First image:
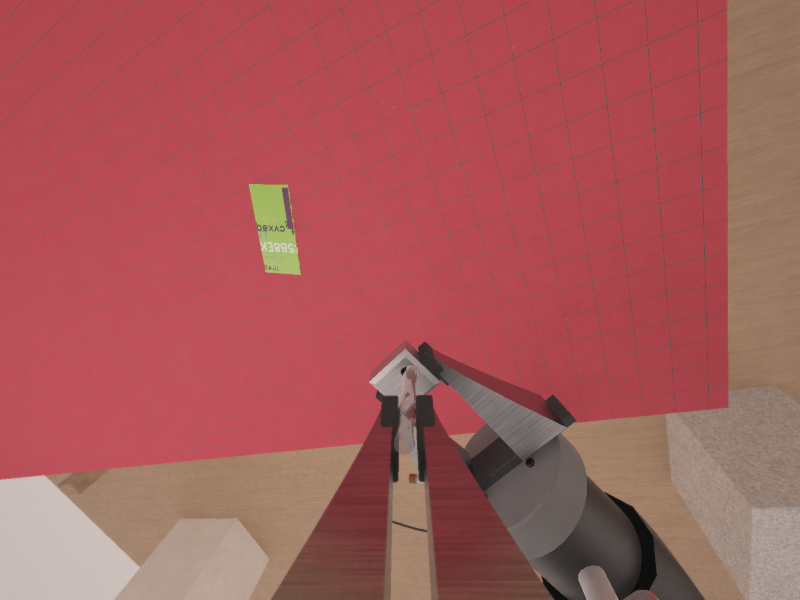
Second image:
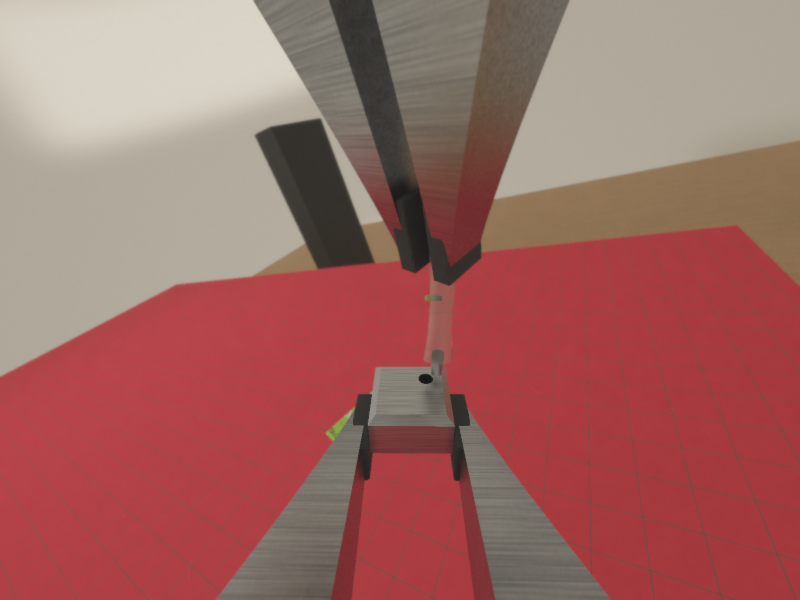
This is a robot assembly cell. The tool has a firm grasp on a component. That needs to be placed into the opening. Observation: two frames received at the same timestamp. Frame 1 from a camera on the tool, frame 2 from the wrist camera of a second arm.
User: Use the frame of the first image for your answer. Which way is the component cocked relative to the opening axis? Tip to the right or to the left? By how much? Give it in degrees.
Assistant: 2.8° right

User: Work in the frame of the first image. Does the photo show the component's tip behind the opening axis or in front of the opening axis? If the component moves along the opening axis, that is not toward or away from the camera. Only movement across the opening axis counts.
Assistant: in front

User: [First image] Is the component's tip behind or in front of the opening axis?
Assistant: in front

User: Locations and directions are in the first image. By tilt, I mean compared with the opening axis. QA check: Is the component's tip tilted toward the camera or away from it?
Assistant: The tip is tilted 6.0° away from the camera.
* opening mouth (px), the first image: (405, 371)
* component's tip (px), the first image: (410, 368)
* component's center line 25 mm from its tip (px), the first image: (409, 389)
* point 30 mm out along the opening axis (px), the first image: (406, 404)
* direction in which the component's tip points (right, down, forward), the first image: [0.07, -0.13, 0.99]
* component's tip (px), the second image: (436, 373)
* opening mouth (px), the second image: (425, 378)
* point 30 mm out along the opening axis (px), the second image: (427, 307)
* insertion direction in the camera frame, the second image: [0.02, 0.88, 0.48]
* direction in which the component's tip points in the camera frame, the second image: [-0.01, 0.92, 0.38]
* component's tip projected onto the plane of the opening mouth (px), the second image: (436, 378)
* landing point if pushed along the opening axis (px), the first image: (410, 366)
